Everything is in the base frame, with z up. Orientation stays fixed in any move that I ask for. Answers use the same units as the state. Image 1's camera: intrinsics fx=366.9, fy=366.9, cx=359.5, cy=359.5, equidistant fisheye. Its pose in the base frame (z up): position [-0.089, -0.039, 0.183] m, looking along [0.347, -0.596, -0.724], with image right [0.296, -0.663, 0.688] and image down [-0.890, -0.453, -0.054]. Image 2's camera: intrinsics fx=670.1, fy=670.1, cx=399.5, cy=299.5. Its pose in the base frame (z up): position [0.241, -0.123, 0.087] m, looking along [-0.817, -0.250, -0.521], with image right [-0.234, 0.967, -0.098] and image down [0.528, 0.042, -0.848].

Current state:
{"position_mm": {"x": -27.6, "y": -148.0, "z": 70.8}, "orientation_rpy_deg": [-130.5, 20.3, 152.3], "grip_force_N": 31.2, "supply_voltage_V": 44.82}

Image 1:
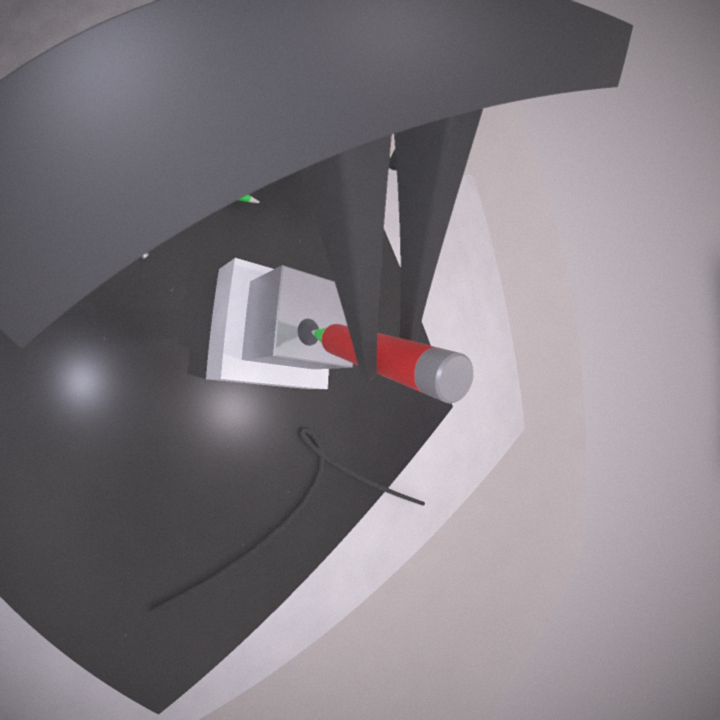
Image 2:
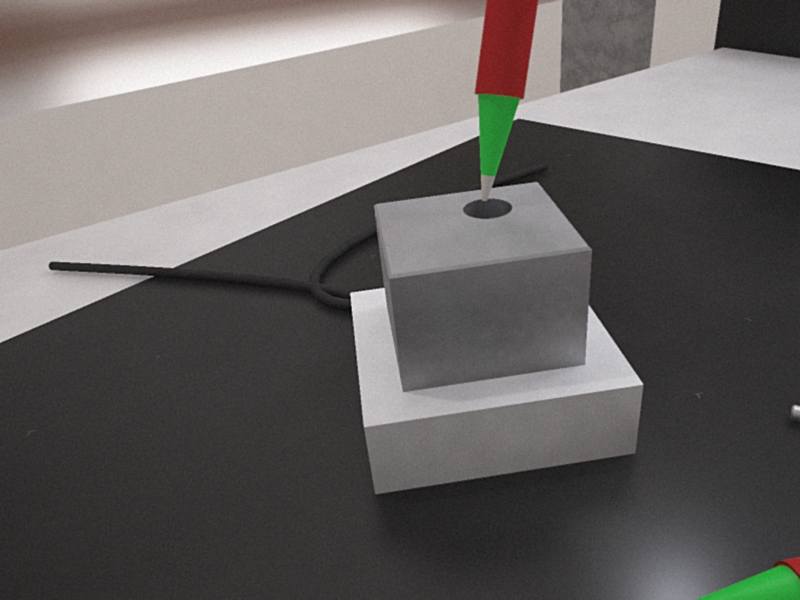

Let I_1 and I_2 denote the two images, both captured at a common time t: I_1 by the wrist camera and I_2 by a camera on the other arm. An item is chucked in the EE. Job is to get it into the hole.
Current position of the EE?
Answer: {"x": -27.6, "y": -148.0, "z": 70.8}

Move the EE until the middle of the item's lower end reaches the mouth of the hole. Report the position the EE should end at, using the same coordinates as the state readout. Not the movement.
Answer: {"x": -28.0, "y": -147.0, "z": 67.5}

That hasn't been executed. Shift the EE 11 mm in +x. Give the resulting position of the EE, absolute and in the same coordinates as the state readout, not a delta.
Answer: {"x": -16.6, "y": -148.0, "z": 70.8}
